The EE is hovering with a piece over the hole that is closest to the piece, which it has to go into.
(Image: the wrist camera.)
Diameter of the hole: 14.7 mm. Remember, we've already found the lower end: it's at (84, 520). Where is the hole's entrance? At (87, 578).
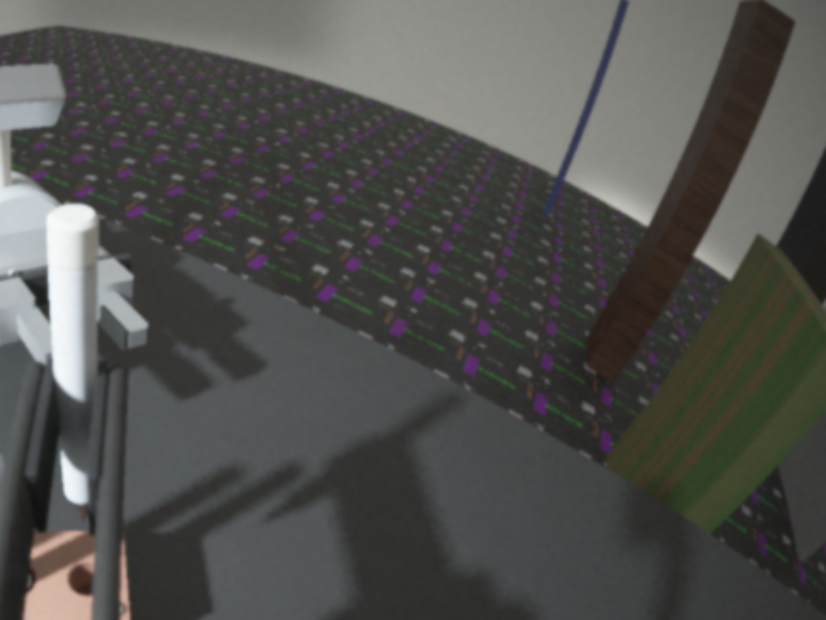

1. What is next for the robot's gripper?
It's lined up and straight, so push it straight in.
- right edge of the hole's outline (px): (106, 576)
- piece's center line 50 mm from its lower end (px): (78, 416)
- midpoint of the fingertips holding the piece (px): (78, 393)
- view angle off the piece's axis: 32.9 degrees
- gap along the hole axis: 41.3 mm
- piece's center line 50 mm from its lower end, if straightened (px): (78, 416)
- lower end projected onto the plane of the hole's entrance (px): (88, 577)
